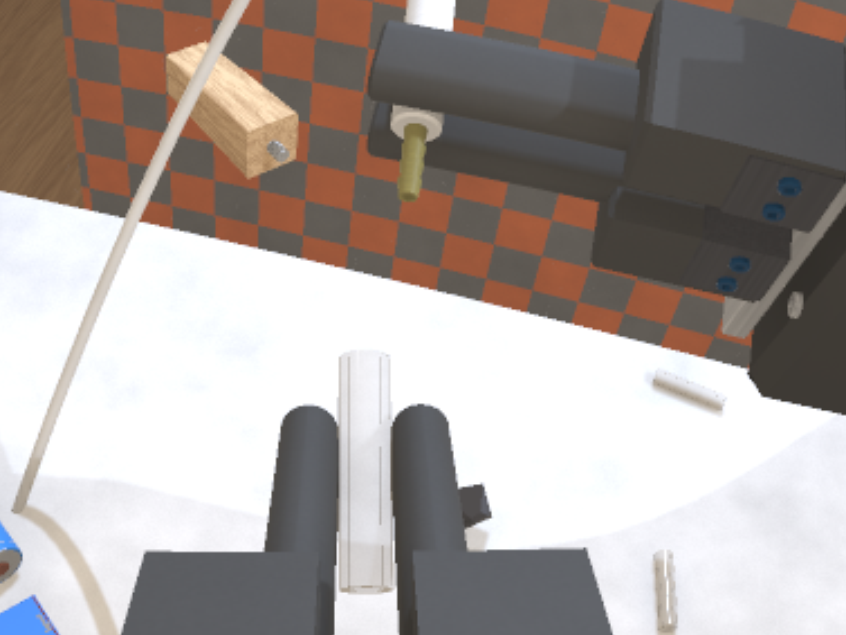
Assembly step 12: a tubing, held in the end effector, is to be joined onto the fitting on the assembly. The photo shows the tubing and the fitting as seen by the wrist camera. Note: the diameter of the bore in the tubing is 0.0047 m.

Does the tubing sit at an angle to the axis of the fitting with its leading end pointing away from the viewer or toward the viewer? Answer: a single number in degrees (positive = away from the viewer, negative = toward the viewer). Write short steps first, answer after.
If it were straight, the tubing would be seen about 67° from end-on
It's seen about 70° from end-on
Its rear end leans 70 - 67 = 3° away from the viewer, so its leading end points toward the viewer
=> -3

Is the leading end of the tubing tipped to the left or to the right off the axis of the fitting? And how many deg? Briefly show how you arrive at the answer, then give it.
Leading end at (364, 357)
30 mm back along its center line: (365, 555)
If it were straight, that would be at (338, 552)
The difference has a component of 27.0 px to the right
At about 7.07 px/mm, that's 27.0 / 7.07 = 3.8 mm
Its rear end leans asin(3.8 / 30) = 7° that way, so its leading end points to the left
=> 7° left

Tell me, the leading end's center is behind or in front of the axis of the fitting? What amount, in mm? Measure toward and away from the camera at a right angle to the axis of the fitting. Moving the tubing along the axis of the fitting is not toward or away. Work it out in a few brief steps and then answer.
Leading end at (364, 357), fitting at (407, 197)
Gap along the axis ≈ 33.0 mm
Pushed straight on, it lands at (388, 172)
Its miss has a component of 22.2 px toward the viewer
Scale that way ≈ 3.18 px/mm
Offset = 22.2 / 3.18 = 7.0 mm
=> 7.0 mm in front
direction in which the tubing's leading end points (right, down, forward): [-0.01, -0.95, 0.32]
